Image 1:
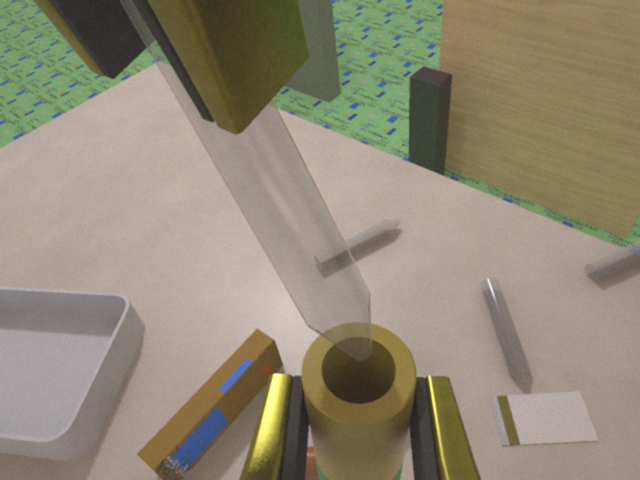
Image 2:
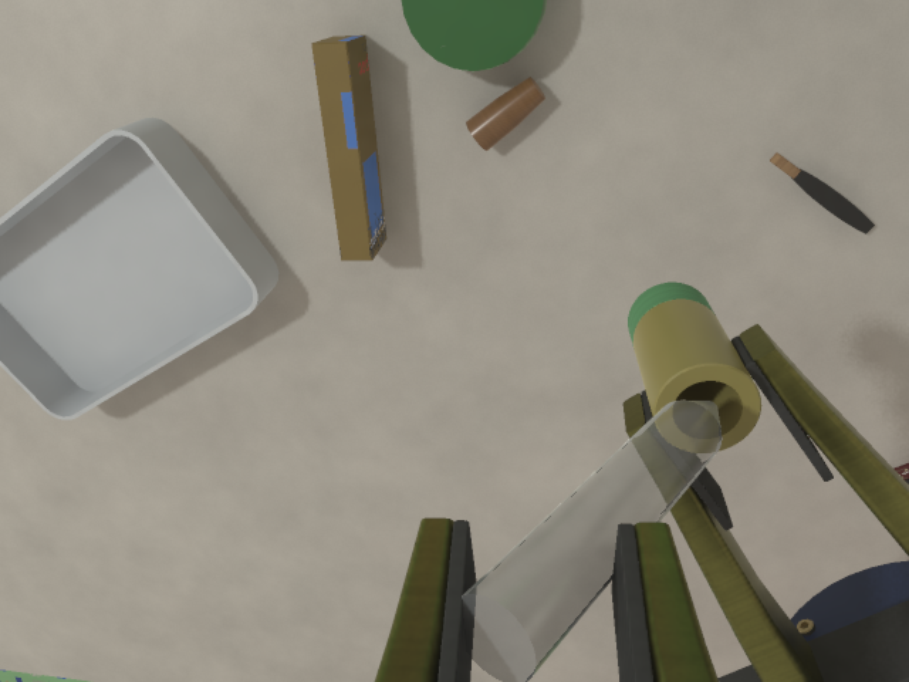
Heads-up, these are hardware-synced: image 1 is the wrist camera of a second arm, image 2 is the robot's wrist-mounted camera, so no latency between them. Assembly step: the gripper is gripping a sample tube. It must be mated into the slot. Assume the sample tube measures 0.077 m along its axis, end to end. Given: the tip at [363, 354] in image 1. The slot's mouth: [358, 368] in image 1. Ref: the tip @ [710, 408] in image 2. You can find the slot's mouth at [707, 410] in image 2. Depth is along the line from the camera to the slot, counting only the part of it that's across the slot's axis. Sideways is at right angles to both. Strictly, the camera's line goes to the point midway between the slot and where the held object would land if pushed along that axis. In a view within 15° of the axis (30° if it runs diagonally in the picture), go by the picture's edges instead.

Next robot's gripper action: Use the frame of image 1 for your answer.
Tilt the sample tube's back end 24 deg to the right and 22 deg toward the viewer, pivoting on its tip. Move the sample tube 1.0 mm to the left and 1.6 mm toward the viewer. Then guide it straight in.
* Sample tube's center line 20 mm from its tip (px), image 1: [317, 268]
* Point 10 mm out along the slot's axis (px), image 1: [358, 339]
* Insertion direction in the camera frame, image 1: [0.06, 0.69, 0.72]
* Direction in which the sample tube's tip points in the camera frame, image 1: [0.44, 0.83, 0.34]
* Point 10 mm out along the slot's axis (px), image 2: [718, 436]
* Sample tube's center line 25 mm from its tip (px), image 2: [659, 461]
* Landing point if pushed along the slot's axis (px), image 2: [707, 402]
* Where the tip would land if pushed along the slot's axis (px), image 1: [363, 361]
